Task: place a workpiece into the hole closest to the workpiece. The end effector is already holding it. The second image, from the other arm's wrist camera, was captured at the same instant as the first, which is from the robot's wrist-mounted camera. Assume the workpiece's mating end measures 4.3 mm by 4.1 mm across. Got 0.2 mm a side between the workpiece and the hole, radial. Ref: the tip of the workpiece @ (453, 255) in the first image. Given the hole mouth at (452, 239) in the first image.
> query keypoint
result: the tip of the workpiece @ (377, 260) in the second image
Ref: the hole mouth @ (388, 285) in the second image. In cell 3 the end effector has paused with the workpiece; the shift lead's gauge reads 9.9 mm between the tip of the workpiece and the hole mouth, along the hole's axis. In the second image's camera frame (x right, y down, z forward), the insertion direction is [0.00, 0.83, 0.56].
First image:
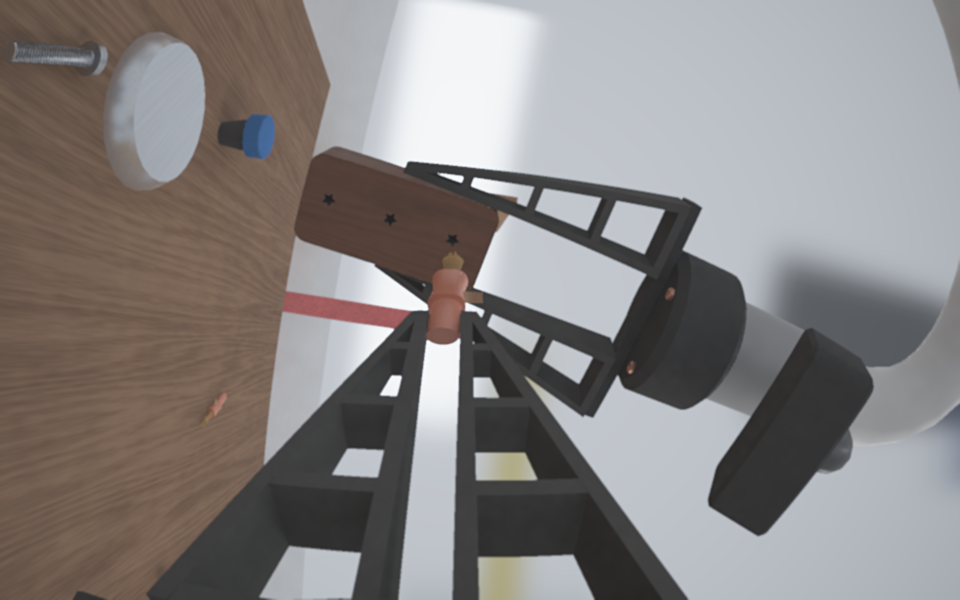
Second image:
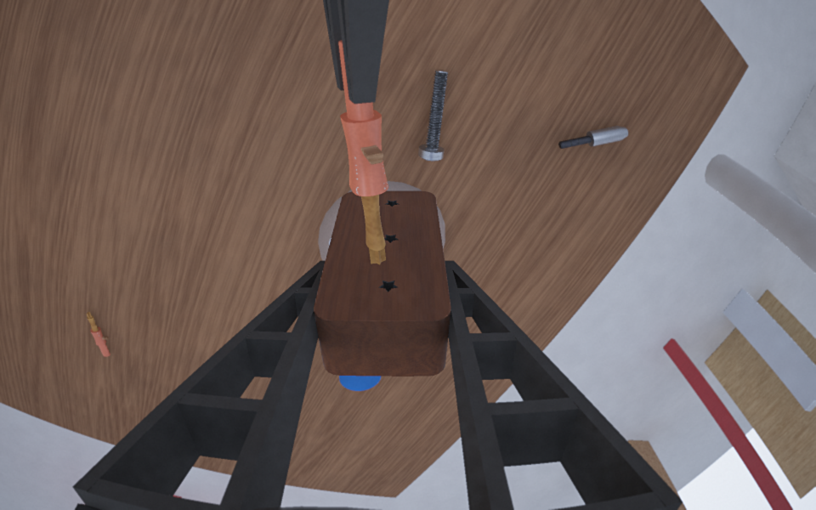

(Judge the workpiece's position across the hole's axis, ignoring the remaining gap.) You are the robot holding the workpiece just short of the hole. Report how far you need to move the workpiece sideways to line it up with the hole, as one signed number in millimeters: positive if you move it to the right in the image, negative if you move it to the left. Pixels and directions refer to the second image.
+3 mm
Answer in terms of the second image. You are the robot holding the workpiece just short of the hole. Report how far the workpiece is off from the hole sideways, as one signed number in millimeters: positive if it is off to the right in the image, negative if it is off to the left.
-3 mm
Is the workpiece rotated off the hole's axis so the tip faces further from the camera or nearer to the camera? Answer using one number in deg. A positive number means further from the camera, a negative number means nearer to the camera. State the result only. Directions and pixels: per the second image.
-1
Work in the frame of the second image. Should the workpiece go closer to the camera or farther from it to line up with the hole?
Farther
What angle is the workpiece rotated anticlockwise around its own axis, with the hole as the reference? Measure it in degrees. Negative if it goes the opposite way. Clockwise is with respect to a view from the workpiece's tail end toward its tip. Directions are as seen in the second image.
19
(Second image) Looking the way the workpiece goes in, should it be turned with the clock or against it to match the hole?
With it
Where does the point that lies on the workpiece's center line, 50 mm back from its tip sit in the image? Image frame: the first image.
(444, 322)
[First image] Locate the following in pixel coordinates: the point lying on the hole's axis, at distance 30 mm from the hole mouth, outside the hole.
(449, 266)
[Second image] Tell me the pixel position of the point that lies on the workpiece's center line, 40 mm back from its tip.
(360, 116)
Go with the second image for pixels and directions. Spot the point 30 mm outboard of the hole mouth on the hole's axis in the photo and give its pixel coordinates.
(386, 190)
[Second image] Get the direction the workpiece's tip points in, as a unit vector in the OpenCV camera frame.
[0.07, 0.83, 0.55]
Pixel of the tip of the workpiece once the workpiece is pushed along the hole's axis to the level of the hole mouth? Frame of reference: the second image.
(379, 289)
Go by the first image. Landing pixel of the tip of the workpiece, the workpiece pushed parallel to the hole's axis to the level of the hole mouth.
(454, 247)
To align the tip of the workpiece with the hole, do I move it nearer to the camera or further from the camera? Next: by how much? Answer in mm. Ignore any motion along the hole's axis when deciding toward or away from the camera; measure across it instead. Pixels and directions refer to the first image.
nearer, 3 mm
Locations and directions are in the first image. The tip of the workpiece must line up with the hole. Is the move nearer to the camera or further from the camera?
nearer
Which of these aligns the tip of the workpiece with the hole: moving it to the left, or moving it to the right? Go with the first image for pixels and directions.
left
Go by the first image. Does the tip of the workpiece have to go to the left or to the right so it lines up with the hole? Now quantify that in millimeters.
left, 1 mm
